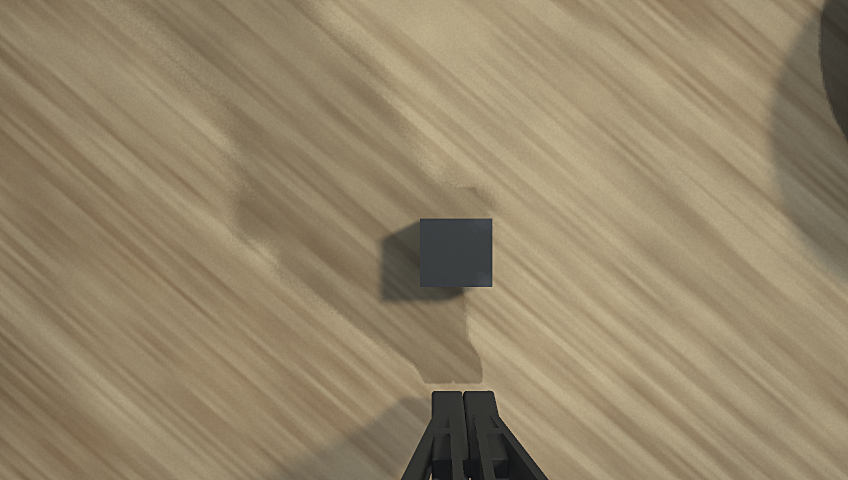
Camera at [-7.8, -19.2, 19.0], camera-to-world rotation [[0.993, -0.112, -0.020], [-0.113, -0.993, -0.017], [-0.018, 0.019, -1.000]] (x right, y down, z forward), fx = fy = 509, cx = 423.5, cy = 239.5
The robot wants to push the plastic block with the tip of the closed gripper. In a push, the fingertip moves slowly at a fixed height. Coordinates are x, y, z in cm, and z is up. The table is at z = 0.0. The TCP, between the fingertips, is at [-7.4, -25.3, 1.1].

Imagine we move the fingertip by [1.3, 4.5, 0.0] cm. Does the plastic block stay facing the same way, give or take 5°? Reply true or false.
false
